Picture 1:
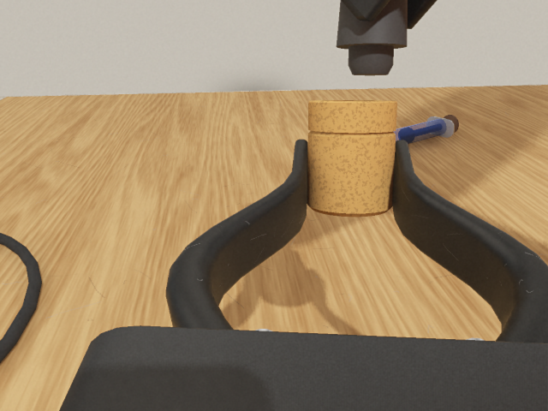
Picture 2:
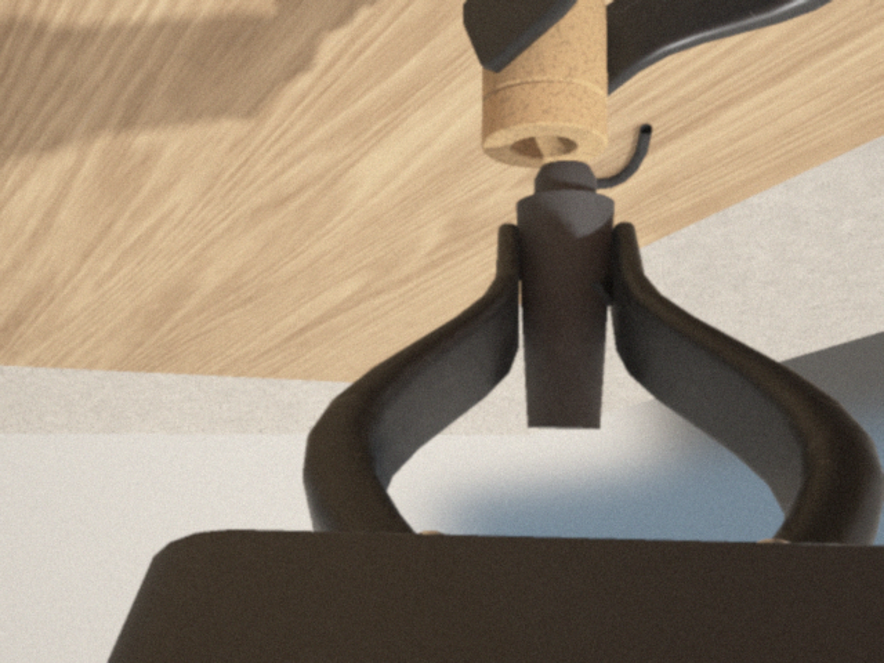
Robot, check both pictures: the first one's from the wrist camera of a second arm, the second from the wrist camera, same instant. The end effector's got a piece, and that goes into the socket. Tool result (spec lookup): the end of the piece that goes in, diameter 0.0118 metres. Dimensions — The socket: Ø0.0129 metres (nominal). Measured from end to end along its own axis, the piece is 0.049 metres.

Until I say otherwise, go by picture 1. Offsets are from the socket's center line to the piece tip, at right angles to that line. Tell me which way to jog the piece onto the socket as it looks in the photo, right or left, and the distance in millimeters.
Left, 4.5 millimeters
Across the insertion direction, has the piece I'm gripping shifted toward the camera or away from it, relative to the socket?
It has shifted toward the camera.
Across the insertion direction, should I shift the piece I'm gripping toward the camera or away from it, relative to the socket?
I should shift it away from the camera.
